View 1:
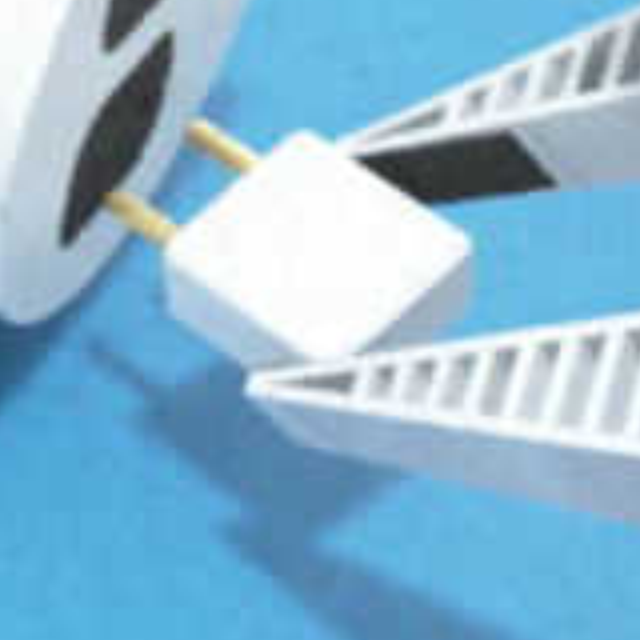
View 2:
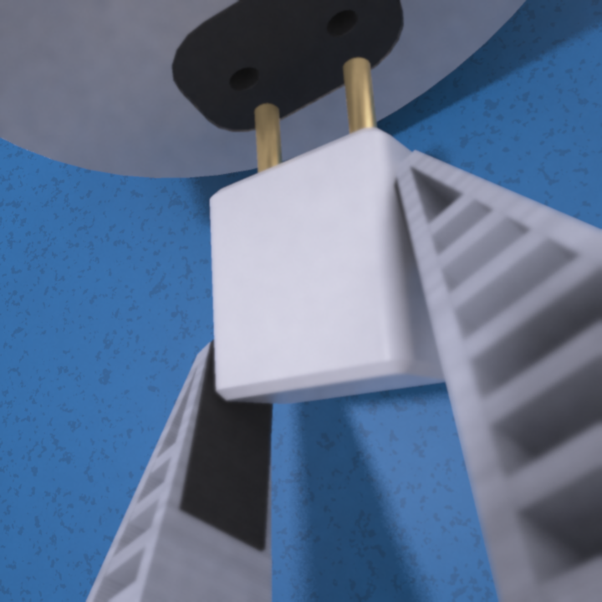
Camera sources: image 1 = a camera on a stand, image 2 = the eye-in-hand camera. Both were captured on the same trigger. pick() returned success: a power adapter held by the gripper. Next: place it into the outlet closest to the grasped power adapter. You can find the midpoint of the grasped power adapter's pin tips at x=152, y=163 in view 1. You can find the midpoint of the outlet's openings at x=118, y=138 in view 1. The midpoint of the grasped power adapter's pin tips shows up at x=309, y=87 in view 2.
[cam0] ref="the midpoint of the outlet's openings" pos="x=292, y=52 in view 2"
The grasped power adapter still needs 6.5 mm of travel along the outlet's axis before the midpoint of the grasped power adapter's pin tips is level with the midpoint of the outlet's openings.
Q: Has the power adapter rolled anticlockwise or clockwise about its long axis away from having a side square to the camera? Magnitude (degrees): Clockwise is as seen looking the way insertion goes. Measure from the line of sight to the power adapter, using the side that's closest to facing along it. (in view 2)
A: 33° anticlockwise

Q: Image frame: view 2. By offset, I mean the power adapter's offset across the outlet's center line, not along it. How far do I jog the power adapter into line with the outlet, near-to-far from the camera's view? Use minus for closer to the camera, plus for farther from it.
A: -2.0 mm

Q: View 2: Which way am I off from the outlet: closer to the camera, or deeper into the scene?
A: Deeper into the scene.

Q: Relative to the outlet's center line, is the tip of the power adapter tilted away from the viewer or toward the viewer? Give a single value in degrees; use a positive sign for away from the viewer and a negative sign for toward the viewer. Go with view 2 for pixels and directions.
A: -1

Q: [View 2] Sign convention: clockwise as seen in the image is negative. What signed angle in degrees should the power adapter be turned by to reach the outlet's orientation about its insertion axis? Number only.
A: -18

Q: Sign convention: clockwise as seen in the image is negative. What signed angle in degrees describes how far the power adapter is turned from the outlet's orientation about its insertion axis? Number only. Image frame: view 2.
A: 18

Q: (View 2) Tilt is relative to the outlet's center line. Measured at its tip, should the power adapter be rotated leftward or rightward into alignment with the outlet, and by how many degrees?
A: Leftward, 17°

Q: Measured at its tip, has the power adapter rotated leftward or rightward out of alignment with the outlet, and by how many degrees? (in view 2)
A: Rightward, 17°
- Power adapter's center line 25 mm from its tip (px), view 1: x=270, y=244
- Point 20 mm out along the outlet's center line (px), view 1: x=230, y=187
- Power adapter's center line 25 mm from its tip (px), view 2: x=320, y=223
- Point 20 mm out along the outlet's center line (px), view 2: x=334, y=145
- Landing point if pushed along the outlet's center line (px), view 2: x=296, y=58
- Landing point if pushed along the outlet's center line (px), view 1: x=116, y=147

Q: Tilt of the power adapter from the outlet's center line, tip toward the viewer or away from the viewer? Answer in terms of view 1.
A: Away
